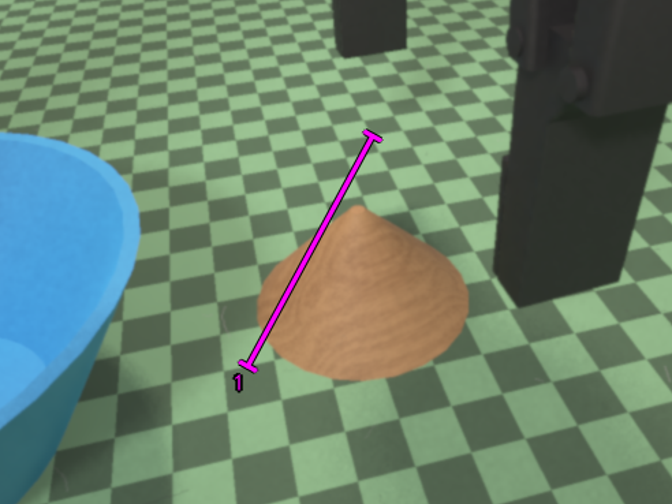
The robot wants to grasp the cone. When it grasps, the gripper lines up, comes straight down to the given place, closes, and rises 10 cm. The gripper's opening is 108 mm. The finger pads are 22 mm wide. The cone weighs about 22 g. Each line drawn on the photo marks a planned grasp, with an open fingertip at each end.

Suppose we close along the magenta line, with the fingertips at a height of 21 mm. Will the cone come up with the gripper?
No
